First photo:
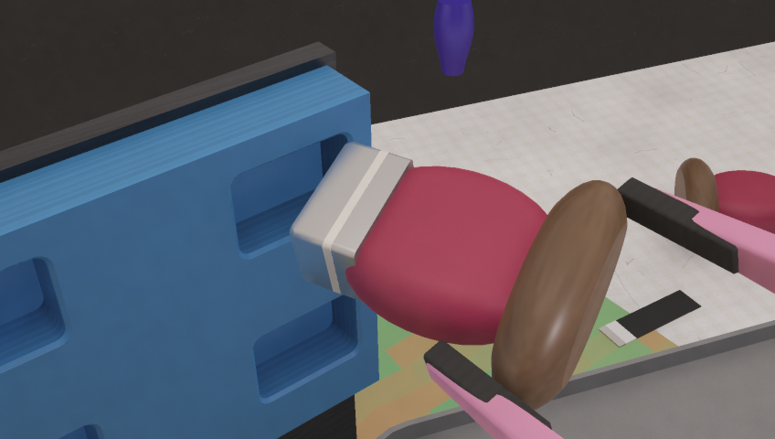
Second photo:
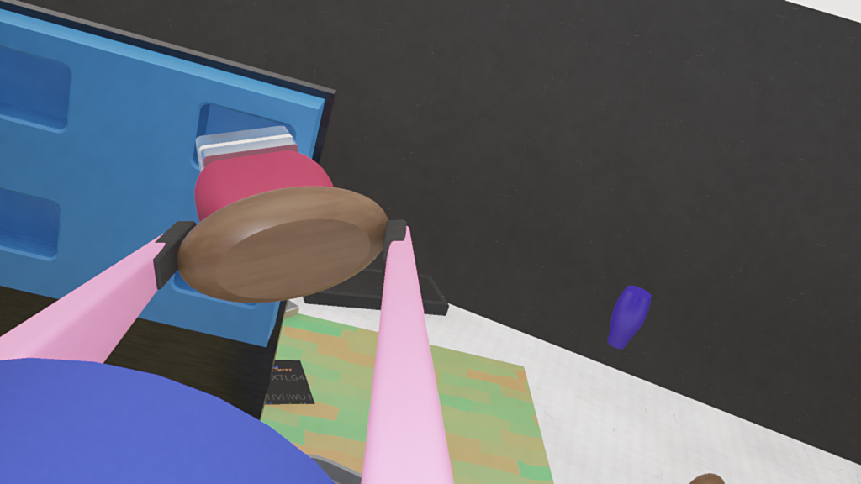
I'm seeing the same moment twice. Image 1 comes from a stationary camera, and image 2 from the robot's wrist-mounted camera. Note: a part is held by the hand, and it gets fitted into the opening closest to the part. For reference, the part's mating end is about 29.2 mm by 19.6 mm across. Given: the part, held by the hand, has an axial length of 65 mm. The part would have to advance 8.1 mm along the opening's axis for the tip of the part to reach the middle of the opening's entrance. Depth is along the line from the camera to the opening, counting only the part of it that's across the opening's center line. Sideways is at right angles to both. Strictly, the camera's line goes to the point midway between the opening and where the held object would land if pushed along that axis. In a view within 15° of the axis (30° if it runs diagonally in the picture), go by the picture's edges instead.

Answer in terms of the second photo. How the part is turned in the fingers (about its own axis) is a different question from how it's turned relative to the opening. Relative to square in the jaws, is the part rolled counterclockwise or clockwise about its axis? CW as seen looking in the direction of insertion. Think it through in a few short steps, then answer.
Across its tip, its midline runs from x=200, y=162 to x=284, y=150
Square in the fingers, that would run from x=200, y=164 to x=284, y=149
So it's rolled about 2° clockwise
Answer: clockwise
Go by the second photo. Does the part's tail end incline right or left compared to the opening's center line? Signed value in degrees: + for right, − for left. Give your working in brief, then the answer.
Tip at x=243, y=156
50 mm back along its center line: x=281, y=231
If it were straight, that would be at x=199, y=207
The difference has a component of 74.4 px right
At about 3.68 px/mm, that's 74.4 / 3.68 = 20.2 mm
Its tail end leans asin(20.2 / 50) = 24° that way, so its tip points left
Answer: 24
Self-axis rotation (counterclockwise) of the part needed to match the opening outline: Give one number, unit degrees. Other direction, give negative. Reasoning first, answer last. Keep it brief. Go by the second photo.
Across its tip, its midline runs from x=200, y=162 to x=284, y=150
Matched to the opening, that would run from x=200, y=152 to x=284, y=160
So it's rolled about 16° counterclockwise
Answer: -16
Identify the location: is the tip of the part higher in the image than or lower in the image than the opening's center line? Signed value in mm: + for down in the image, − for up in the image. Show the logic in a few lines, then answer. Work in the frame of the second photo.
Tip at x=243, y=156, opening at x=242, y=146
Gap along the axis ≈ 8.1 mm
Pushed straight in, it lands at x=249, y=150
Its miss has a component of 3.5 px down in the image
Scale that way ≈ 2.86 px/mm
Offset = 3.5 / 2.86 = 1.2 mm
Answer: 1.2
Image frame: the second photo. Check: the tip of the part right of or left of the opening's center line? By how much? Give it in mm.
right, 2.3 mm
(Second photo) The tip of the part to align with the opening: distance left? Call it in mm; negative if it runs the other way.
2.3
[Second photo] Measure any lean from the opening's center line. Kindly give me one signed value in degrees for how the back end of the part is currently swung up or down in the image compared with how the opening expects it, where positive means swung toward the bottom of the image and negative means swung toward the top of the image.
+10°
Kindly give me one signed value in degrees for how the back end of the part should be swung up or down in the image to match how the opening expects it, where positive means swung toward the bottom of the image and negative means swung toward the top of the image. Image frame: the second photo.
-10°
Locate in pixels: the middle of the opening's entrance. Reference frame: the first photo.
x=296, y=195
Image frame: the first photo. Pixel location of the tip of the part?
x=324, y=209
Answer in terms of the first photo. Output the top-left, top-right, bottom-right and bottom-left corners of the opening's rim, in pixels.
x=231, y=180, x=349, y=132, x=353, y=209, x=242, y=259
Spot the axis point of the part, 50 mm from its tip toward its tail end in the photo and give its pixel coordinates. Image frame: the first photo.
x=528, y=279
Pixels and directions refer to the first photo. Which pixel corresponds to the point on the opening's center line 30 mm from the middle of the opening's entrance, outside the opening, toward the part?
x=372, y=258
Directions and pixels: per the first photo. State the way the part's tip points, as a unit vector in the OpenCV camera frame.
[-0.89, -0.30, 0.33]
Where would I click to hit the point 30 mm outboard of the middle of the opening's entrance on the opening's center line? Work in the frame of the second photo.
x=218, y=172
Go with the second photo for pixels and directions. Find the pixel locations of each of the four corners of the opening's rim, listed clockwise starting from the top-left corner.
x=200, y=102, x=294, y=128, x=282, y=188, x=190, y=165
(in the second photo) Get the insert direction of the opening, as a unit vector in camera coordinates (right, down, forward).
[-0.02, -0.39, 0.92]
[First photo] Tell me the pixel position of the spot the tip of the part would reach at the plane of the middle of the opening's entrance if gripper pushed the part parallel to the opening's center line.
x=305, y=193
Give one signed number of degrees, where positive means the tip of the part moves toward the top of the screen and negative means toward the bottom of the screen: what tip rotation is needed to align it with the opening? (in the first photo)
19
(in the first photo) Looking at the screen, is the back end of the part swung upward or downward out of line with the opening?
upward
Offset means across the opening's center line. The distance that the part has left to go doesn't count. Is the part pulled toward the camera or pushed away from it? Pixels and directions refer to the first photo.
pushed
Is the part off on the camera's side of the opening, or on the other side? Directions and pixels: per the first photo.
the other side
